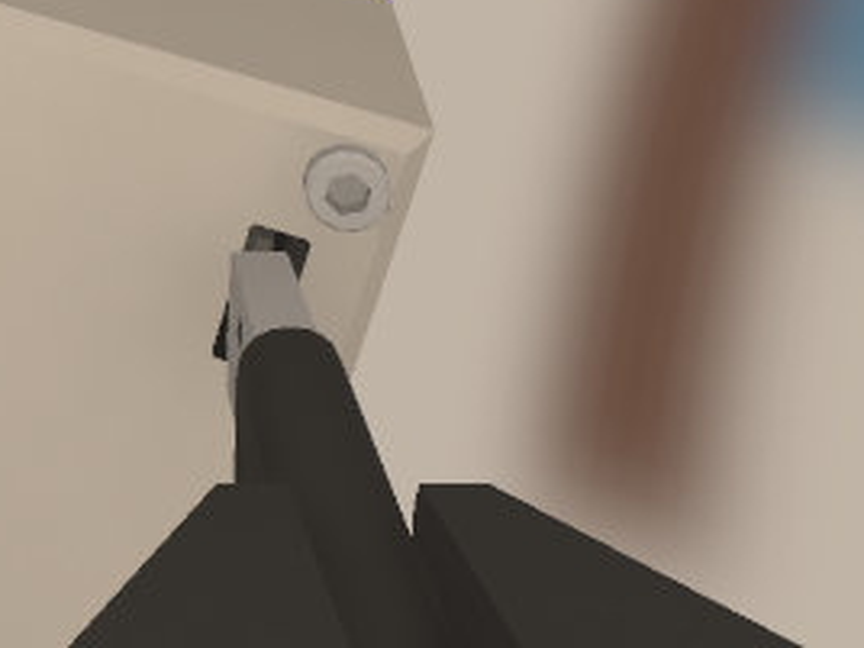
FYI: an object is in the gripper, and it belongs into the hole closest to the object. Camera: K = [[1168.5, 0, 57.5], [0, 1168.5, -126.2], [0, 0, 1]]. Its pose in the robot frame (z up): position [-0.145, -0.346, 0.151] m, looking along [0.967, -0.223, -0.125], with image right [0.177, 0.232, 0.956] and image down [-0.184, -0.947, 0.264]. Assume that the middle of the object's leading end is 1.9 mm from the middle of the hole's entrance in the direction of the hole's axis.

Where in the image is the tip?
(256, 320)
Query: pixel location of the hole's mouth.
(260, 299)
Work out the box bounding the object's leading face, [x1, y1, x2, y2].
[225, 250, 287, 388]
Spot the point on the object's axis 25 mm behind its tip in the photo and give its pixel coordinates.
(328, 563)
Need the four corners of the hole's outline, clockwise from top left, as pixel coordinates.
(251, 222), (312, 241), (269, 375), (210, 356)
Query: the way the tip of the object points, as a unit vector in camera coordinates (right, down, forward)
[0.00, -0.19, 0.98]
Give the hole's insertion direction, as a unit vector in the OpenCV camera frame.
[0.18, -0.18, 0.97]
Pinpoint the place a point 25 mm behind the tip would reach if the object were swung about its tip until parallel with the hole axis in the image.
(250, 557)
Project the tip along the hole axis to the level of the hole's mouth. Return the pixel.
(256, 307)
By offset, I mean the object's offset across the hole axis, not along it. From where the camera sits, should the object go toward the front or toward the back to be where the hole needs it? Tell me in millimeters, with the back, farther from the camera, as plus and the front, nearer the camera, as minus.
-1 mm
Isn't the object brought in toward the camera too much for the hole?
No
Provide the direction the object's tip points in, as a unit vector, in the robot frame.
[0.98, -0.04, -0.17]
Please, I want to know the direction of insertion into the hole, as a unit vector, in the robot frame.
[1.00, 0.00, 0.00]
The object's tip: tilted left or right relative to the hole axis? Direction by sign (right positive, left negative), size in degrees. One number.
-10
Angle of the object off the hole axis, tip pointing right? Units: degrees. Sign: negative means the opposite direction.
-10
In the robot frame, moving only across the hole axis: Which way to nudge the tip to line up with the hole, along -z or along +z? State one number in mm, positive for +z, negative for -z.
0
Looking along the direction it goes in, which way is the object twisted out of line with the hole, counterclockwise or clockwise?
It's twisted 14° counterclockwise out of line.
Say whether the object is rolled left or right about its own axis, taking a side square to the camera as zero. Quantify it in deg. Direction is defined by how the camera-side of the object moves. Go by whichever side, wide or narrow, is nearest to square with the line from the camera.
right, 17 degrees
